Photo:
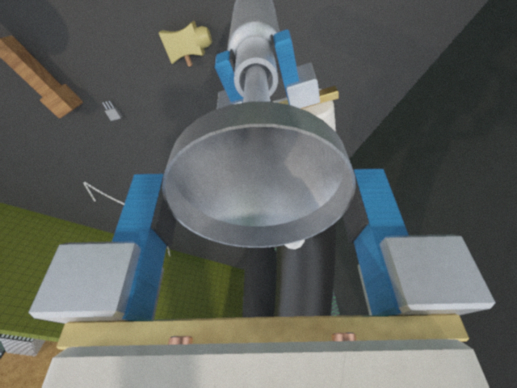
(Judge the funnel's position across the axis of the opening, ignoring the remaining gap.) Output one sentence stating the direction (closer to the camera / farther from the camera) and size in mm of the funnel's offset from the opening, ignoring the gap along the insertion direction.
The funnel is 2.6 mm closer to the camera.

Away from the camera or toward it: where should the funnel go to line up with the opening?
Away from it

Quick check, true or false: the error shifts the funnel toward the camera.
True
